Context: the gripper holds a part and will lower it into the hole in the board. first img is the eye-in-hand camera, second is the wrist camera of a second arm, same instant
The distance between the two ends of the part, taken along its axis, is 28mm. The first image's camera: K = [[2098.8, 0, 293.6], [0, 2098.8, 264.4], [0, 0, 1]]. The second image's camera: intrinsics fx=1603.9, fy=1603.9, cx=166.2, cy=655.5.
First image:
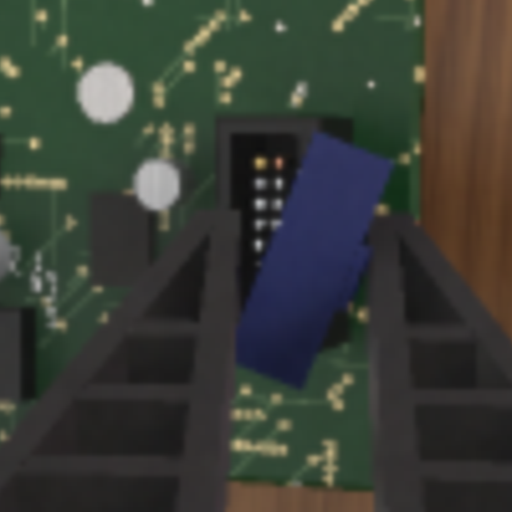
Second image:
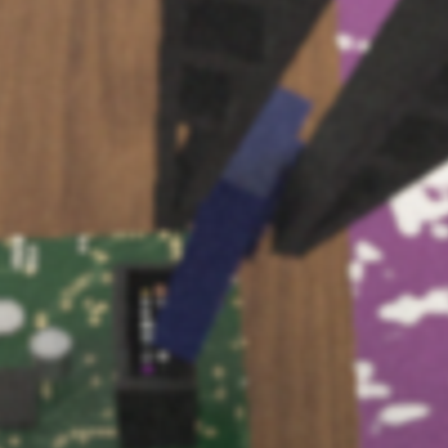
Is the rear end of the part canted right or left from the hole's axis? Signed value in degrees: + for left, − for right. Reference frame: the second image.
-18
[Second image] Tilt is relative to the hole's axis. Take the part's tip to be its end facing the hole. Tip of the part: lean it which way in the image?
Right
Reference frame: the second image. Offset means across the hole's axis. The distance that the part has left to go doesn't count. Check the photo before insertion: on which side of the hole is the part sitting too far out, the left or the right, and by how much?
The right, 5 mm
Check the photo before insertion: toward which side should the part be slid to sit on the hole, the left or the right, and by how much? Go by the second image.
The left, 5 mm
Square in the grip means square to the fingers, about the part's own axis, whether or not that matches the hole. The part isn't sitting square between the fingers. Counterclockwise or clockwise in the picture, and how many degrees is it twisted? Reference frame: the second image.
Clockwise, 21°
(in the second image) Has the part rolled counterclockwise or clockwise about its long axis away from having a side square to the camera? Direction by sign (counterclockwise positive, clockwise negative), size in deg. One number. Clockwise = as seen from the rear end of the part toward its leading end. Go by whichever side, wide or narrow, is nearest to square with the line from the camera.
-3
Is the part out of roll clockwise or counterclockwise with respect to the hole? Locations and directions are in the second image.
Clockwise
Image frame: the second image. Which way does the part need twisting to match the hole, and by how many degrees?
Counterclockwise, 21°
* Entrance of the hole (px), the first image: [263, 234]
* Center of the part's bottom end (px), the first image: [308, 237]
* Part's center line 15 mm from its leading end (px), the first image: [308, 249]
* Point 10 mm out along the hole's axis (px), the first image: [229, 240]
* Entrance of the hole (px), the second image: [153, 321]
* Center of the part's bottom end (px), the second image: [193, 308]
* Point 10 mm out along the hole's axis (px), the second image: [150, 263]
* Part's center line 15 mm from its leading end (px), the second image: [228, 221]
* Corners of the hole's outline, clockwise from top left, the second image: [124, 269], [179, 267], [184, 375], [127, 377]
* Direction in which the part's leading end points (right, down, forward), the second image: [-0.27, 0.54, 0.80]
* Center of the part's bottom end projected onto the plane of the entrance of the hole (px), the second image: [193, 319]
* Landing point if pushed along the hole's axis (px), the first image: [314, 236]
